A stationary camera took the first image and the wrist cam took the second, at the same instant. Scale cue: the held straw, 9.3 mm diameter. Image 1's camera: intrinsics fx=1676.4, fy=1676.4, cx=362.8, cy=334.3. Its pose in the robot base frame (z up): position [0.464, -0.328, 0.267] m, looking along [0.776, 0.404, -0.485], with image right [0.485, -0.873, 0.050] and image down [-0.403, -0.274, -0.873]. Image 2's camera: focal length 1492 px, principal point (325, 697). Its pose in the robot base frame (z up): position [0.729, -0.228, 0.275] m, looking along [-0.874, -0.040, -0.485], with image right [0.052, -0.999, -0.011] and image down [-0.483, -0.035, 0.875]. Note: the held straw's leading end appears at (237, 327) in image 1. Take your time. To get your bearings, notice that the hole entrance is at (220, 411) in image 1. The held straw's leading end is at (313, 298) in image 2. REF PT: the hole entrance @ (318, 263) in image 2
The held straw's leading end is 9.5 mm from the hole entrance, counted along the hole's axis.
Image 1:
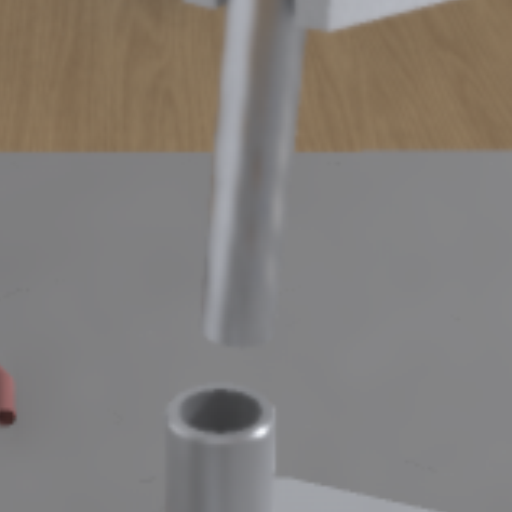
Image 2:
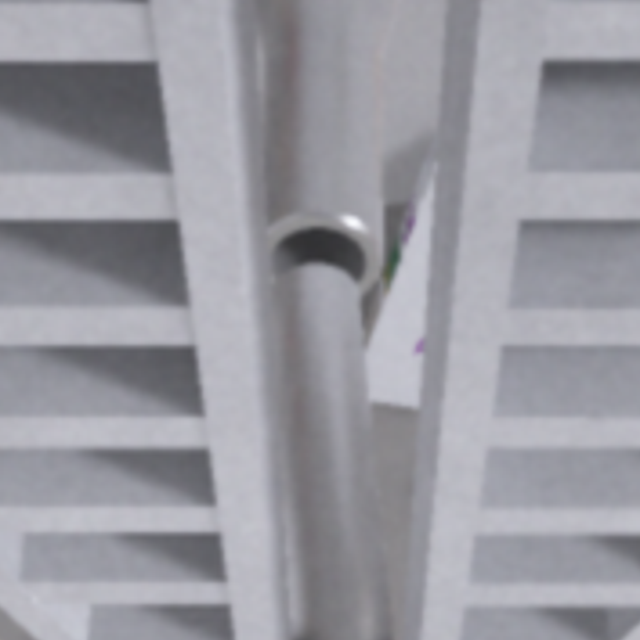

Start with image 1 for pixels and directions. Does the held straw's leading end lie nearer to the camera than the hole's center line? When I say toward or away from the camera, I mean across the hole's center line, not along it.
No
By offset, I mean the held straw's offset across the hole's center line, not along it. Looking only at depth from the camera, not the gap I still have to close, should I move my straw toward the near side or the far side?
Toward the near side.
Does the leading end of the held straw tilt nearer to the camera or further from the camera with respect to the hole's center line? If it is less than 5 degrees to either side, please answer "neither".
neither
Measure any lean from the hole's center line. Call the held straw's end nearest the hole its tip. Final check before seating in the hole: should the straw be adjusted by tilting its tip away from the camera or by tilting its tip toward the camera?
It should be adjusted by tilting its tip 2° toward the camera.
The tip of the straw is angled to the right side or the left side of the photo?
It is angled to the left side.
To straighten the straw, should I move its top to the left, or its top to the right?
Top to the left
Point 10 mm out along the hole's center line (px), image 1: (221, 340)
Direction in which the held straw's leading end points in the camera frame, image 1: [-0.12, 0.85, 0.51]
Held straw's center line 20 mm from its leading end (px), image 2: (325, 454)
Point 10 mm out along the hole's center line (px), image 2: (316, 334)
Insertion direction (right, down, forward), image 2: [0.01, -0.87, 0.48]
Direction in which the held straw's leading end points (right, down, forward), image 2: [-0.06, -0.87, 0.49]
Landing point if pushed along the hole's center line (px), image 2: (314, 230)
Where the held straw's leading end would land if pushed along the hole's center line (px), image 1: (236, 393)
